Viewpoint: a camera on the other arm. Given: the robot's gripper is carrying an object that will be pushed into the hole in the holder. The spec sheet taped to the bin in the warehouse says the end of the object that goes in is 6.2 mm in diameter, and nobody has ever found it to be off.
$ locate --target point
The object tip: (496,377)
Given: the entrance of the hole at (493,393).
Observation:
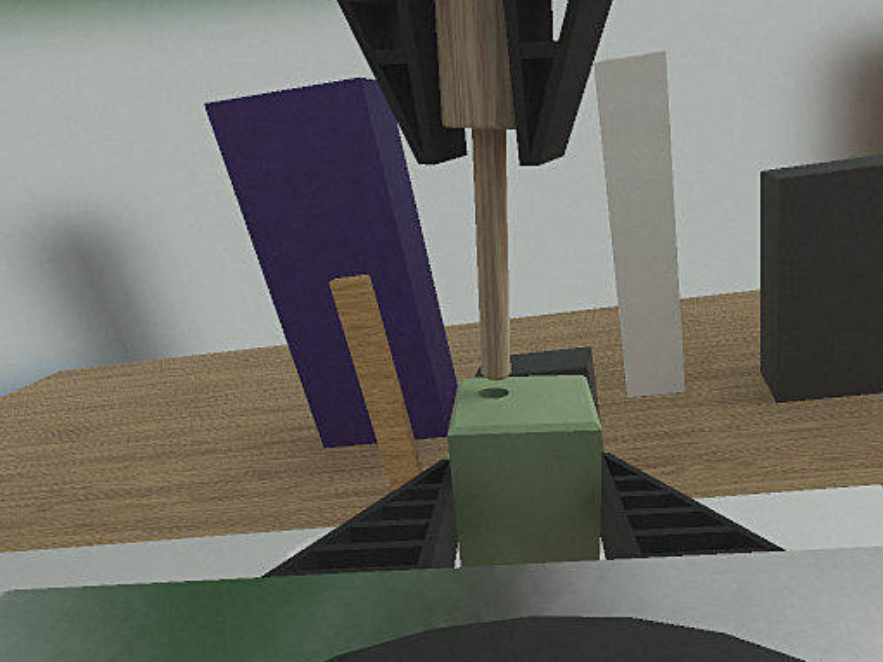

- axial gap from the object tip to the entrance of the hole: 3.9 mm
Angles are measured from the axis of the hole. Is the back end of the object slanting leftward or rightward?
It slants rightward.
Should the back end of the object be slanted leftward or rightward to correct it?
It should be slanted leftward.
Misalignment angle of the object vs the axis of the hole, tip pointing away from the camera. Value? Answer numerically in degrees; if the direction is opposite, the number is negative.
1
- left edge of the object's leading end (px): (486,377)
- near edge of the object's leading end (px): (496,380)
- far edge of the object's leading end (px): (495,374)
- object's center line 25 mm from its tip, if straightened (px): (488,258)
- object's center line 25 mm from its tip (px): (492,258)
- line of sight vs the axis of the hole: 70°
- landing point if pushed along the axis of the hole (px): (497,394)
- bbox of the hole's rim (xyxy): [477, 387, 508, 398]
